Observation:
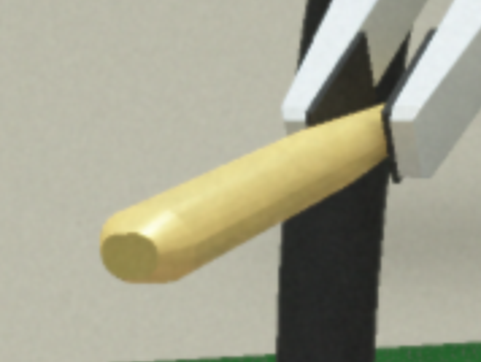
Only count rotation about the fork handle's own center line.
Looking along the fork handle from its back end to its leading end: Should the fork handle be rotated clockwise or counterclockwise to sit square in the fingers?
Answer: counterclockwise

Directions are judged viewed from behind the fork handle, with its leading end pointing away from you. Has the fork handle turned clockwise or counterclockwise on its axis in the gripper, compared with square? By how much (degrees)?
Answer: clockwise, 5°

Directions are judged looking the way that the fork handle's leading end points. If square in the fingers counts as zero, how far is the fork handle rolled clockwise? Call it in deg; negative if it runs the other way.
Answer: 5

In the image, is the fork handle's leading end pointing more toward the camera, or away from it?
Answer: toward
